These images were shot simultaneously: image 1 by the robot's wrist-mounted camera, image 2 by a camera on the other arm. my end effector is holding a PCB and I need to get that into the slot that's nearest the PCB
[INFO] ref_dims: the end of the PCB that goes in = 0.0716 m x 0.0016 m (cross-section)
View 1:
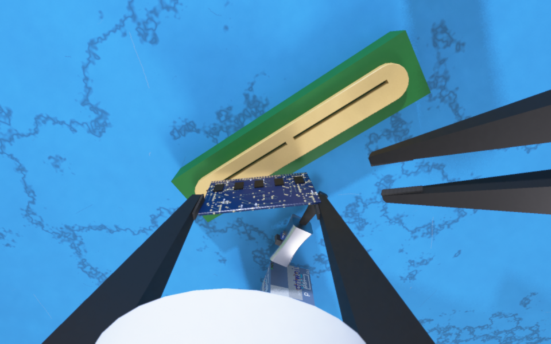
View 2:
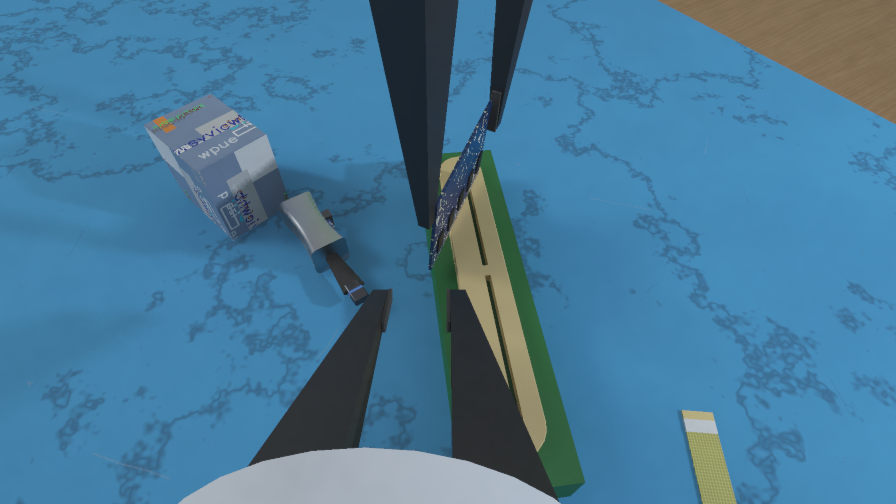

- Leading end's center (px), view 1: (259, 177)
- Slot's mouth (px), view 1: (245, 168)
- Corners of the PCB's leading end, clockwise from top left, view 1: (213, 181), (304, 172), (304, 174), (213, 183)
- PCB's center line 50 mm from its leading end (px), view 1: (259, 207)
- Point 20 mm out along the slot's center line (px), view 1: (242, 180)
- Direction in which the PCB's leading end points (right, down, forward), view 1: [-0.06, -0.33, 0.94]
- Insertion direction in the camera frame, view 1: [-0.01, -0.42, 0.91]
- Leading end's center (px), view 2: (455, 217)
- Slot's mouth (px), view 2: (473, 212)
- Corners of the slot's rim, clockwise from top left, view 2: (461, 167), (466, 167), (488, 264), (482, 265)
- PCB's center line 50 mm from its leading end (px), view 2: (465, 150)
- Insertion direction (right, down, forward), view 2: [-0.02, 0.61, 0.79]
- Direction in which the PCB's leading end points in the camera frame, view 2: [-0.08, 0.54, 0.84]
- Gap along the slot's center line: 3 mm
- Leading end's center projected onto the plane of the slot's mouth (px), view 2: (455, 221)
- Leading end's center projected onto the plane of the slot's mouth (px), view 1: (259, 176)
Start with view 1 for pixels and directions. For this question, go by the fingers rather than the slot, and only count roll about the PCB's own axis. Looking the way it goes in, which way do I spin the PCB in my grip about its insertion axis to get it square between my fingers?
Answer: Clockwise
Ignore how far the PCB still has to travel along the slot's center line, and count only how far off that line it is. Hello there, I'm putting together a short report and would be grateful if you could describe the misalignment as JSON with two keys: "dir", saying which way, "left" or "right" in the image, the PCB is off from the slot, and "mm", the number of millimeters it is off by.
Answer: {"dir": "right", "mm": 11}
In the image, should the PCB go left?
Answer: Yes
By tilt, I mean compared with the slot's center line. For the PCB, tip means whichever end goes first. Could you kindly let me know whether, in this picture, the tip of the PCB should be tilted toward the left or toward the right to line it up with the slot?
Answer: The tip should be tilted toward the right.
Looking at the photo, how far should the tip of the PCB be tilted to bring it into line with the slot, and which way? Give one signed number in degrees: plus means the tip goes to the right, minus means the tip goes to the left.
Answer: 2°
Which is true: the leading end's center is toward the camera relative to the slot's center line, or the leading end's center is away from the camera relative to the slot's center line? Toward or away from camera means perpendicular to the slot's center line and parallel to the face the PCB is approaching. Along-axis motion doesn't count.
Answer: Away
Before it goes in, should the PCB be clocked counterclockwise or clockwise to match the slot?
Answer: counterclockwise
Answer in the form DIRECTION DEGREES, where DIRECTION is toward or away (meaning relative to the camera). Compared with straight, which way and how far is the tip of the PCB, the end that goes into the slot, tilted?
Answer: away 6
